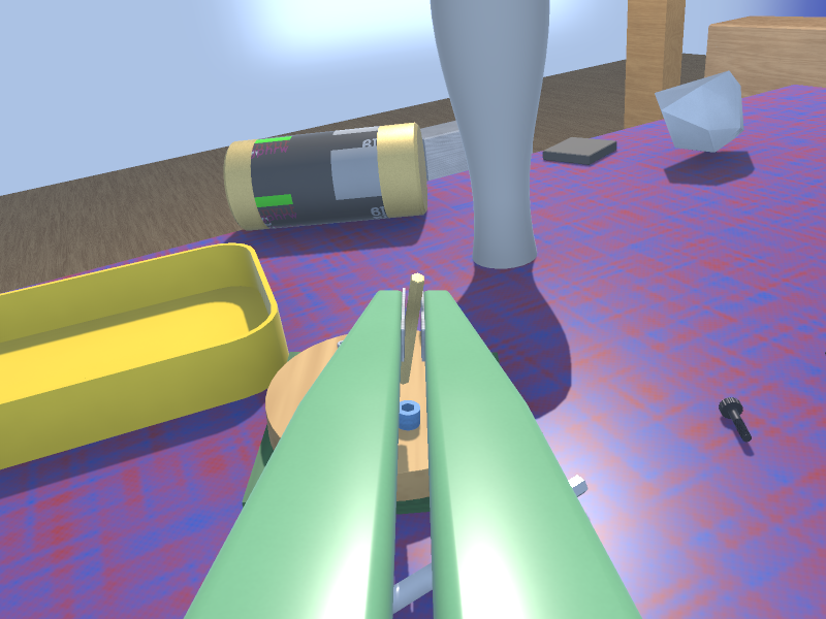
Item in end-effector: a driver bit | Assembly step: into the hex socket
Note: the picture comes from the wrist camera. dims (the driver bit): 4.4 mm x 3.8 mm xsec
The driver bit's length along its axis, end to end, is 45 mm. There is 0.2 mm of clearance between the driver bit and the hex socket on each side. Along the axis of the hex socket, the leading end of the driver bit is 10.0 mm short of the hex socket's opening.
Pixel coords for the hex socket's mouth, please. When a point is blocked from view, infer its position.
[407, 407]
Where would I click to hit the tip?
[402, 379]
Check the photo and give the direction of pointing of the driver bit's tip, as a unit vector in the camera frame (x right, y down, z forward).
[-0.10, 0.70, 0.70]
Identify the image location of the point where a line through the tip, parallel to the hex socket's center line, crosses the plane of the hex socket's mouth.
[403, 405]
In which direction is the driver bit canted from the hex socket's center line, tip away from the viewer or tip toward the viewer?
away
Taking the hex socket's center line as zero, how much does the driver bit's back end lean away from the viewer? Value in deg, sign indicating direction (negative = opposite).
-17
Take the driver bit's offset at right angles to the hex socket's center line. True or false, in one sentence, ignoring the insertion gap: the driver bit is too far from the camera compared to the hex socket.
True, it is too far from the camera.
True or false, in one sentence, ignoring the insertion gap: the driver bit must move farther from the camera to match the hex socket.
False, it must not move farther from the camera.
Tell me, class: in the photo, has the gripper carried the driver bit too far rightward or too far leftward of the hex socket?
It has carried it too far leftward.
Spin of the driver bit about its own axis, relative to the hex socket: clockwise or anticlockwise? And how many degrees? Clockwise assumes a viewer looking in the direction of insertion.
Unclear from this view: probably between 26° clockwise and 4° anticlockwise. I'd look again from closer, or from another side.
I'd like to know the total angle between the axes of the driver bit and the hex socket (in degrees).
18°
